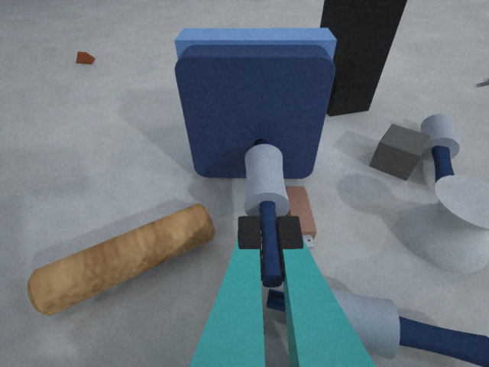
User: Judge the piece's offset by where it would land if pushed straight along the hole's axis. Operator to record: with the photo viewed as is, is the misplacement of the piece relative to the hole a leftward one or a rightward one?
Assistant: Rightward
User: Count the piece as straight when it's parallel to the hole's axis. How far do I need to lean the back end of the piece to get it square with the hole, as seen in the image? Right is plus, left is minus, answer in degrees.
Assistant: -2°
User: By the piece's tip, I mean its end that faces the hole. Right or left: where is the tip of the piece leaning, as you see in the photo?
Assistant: left
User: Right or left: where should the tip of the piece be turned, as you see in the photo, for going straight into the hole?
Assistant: right
